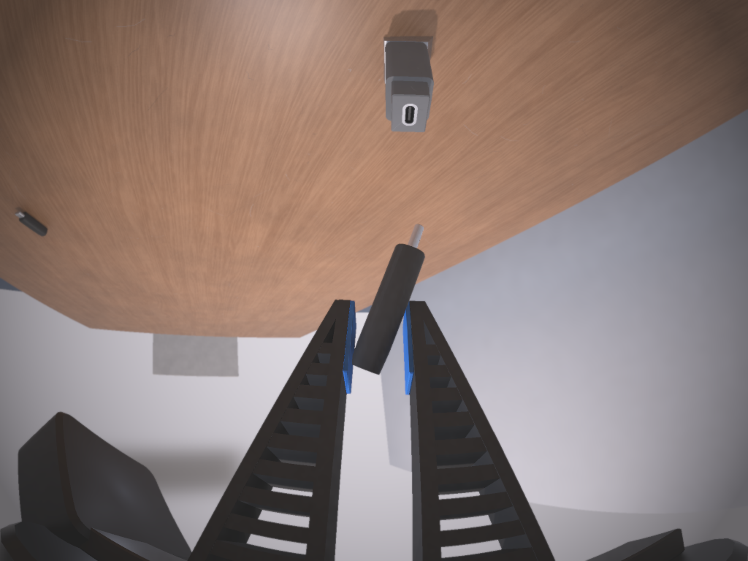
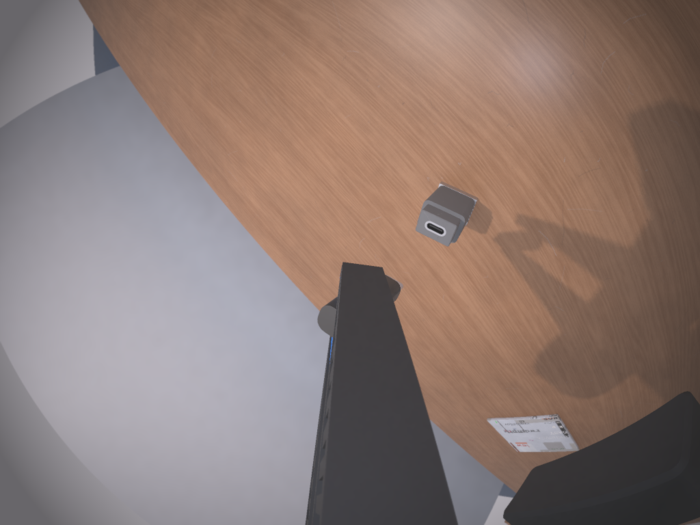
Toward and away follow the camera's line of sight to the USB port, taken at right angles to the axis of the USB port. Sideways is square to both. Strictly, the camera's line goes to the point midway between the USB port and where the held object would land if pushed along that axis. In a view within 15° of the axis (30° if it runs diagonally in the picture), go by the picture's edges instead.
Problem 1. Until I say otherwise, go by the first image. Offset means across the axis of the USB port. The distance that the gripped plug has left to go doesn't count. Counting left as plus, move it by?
1 mm
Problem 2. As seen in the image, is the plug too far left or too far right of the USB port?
Too far right
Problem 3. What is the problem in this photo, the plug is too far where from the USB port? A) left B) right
B
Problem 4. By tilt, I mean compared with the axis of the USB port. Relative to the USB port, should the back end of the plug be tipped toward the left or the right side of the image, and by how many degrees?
Toward the right side, 20.4 degrees
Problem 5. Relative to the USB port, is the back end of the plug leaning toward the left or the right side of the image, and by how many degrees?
Toward the left side, 20.4 degrees
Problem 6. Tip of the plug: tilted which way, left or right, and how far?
20.4° to the right
